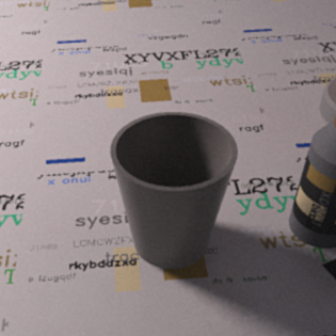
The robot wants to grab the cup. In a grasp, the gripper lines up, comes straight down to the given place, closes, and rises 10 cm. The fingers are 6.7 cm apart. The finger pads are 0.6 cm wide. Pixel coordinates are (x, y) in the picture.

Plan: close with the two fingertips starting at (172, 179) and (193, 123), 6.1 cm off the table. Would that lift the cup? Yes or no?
Yes
